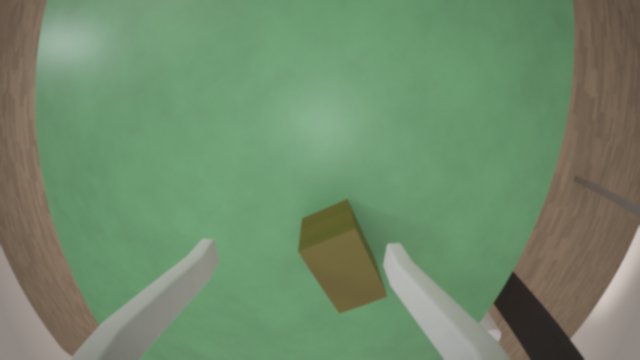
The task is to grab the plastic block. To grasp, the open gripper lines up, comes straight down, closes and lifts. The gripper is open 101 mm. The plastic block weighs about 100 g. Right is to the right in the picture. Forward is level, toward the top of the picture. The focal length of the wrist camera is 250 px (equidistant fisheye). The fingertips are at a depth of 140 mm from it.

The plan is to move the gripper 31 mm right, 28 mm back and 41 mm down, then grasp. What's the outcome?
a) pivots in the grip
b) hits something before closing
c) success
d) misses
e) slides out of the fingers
c
